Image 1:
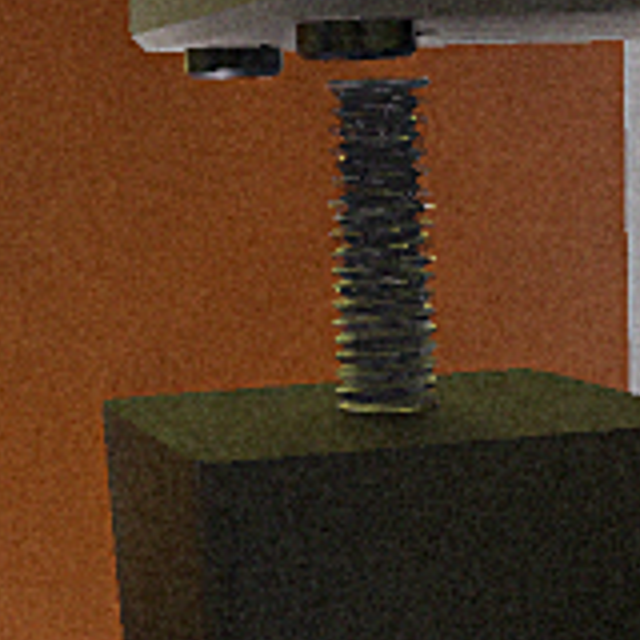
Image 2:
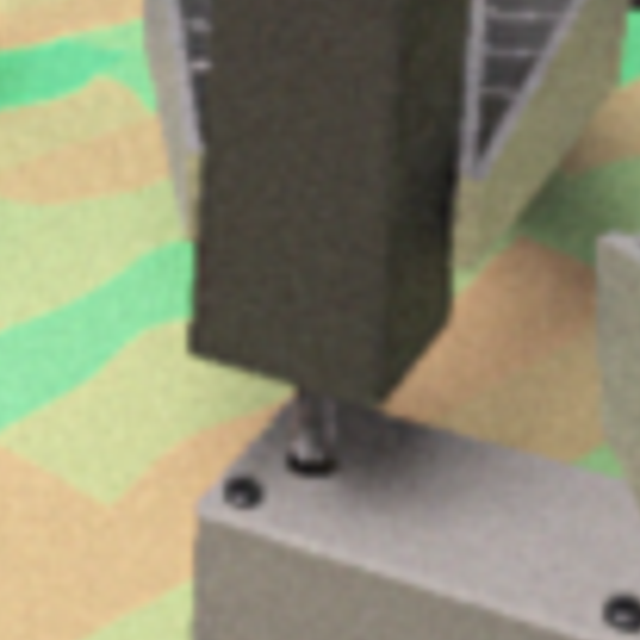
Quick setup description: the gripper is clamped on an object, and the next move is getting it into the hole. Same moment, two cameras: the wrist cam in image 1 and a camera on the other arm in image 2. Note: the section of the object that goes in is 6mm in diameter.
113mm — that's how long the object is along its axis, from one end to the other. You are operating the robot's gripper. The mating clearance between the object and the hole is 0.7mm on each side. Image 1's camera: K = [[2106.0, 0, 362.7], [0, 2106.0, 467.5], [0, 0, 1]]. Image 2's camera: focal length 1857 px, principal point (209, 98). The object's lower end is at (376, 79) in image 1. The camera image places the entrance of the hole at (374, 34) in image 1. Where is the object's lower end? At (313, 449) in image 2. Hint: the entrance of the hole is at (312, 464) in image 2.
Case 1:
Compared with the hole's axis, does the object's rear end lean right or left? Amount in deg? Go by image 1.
0°
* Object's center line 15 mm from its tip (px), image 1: (386, 352)
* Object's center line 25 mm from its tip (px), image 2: (324, 290)
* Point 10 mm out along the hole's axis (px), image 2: (316, 402)
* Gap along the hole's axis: 2.4 mm
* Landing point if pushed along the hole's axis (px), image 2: (312, 464)
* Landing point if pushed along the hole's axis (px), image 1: (374, 34)
